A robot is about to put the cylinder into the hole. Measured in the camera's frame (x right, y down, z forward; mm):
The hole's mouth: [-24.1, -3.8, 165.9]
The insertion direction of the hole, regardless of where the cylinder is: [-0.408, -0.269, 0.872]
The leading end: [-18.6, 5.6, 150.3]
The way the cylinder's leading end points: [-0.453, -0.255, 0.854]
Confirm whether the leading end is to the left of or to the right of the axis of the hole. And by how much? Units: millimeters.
2.3 mm left
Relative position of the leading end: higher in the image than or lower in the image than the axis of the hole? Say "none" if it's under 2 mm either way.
lower
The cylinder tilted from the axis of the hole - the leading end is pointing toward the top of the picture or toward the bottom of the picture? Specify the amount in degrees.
0.5 degrees down
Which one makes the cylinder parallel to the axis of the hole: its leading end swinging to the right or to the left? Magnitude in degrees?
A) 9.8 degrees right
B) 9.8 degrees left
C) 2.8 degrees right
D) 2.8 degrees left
C
